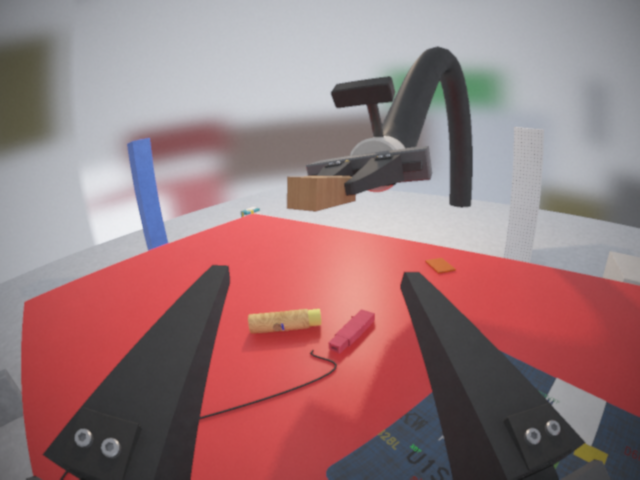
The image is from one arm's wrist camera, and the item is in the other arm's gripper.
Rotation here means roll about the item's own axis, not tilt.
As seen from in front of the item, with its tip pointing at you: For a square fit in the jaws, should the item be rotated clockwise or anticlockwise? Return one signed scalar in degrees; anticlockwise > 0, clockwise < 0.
10
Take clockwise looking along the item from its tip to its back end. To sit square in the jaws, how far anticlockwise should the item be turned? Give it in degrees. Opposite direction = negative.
10
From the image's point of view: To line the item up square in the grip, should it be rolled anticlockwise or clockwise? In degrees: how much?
anticlockwise, 10°
